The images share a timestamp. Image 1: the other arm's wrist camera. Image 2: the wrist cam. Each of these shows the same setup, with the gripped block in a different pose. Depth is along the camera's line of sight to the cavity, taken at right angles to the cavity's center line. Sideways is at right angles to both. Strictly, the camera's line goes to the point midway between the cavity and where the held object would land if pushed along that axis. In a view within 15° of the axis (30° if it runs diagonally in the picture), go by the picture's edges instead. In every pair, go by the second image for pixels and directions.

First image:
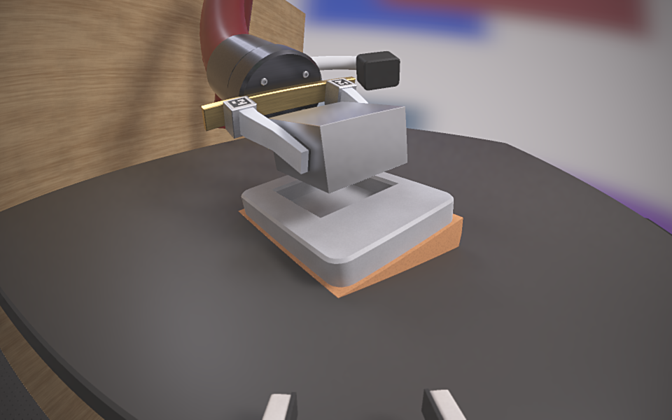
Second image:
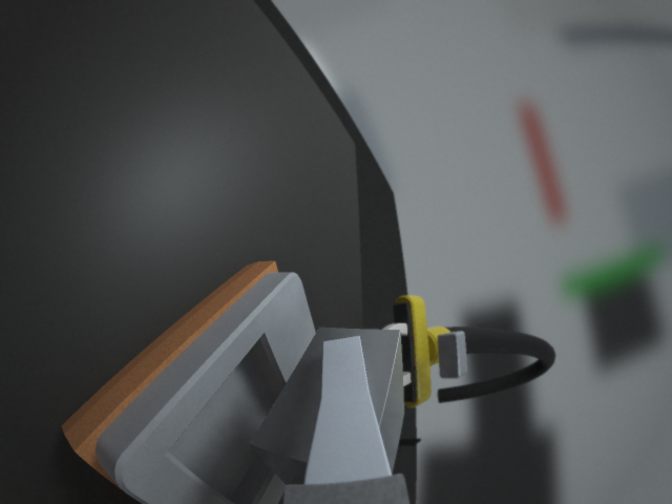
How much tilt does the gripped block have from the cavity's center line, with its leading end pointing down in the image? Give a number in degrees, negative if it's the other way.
0

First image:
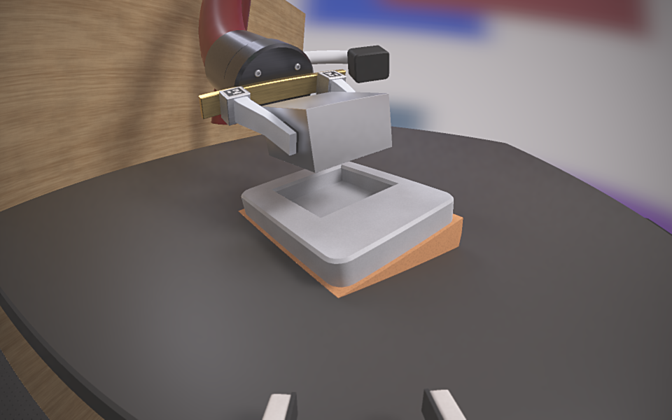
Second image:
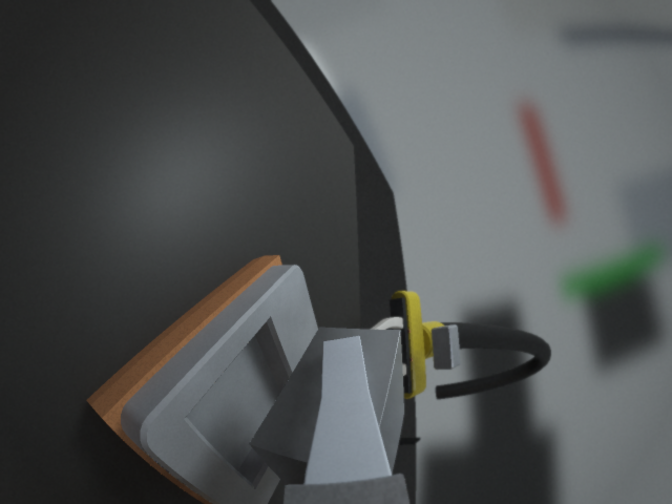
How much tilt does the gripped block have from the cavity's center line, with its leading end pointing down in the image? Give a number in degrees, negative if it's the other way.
0
